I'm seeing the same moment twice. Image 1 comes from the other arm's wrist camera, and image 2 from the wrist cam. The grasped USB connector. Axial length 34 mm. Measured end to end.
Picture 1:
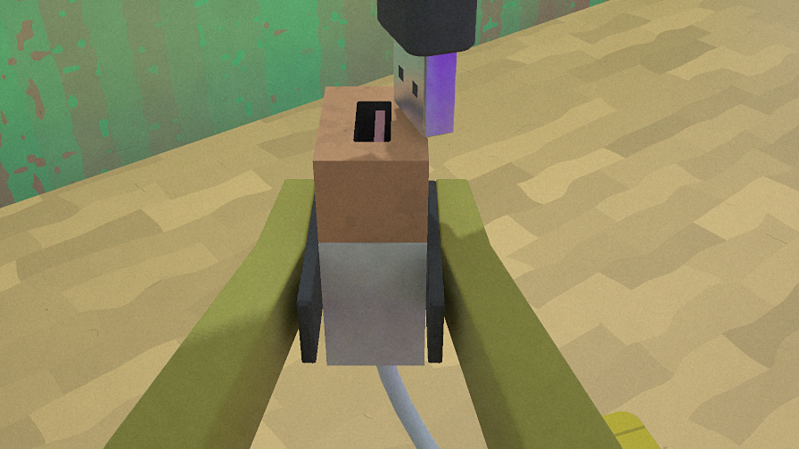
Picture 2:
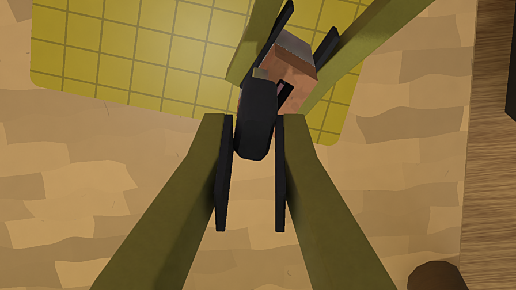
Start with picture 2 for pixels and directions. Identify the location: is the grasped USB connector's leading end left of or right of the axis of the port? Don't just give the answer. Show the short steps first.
Tip at (257, 87), port at (276, 99)
Gap along the axis ≈ 0.9 mm
Pushed straight in, it lands at (257, 86)
Its miss has a component of 19.0 px left
Scale that way ≈ 3.36 px/mm
Offset = 19.0 / 3.36 = 5.7 mm
Answer: Left

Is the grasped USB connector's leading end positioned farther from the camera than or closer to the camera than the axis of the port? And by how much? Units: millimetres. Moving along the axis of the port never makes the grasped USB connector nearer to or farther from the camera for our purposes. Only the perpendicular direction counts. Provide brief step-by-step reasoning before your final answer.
Picture 2: tip at (257, 87), port at (276, 99)
Picture 1: tip at (422, 116), port at (373, 120)
Let g be the gap along the axis, d the offset away from picture 2's camera, and s the offset to the right in picture 2
s ≈ -5.6 mm
In picture 2 it looks -3.6 mm out along the axis: 0.39 g + 0.92 d + 0.04 s = -3.6
In picture 1 it looks 0.4 mm out along the axis: 0.89 g + 0.4 d - 0.22 s = 0.4
Solving: g = 0.9 mm, d = -4.0 mm
Answer: 4.0 mm closer

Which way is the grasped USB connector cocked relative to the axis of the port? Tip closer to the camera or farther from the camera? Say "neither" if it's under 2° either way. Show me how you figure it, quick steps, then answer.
Tip at (257, 87)
30 mm back along its center line: (254, 132)
If it were straight, that would be at (254, 132)
The difference has a component of 0.0 px farther from the camera
At about 3.68 px/mm, that's 0.0 / 3.68 = 0.0 mm
Its tail end leans asin(0.0 / 30) = 0° that way
Answer: neither

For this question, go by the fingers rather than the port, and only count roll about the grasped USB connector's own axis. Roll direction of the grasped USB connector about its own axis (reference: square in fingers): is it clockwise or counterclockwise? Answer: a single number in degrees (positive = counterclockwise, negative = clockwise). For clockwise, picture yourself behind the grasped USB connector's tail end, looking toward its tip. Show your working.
Across its tip, its midline runs from (250, 85) to (265, 88)
Square in the fingers, that would run from (249, 87) to (265, 87)
So it's rolled about 11° clockwise
Answer: -11

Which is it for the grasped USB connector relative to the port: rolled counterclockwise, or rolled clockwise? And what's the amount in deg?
20° counterclockwise

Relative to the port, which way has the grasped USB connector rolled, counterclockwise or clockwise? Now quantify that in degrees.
20° counterclockwise
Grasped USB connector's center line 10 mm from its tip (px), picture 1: (424, 48)
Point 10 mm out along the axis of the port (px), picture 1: (371, 53)
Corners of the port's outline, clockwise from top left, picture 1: (357, 100), (391, 100), (390, 142), (353, 142)
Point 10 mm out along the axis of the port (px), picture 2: (276, 113)
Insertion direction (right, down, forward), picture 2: [0.02, -0.47, 0.88]
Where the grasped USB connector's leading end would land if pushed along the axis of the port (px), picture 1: (422, 122)
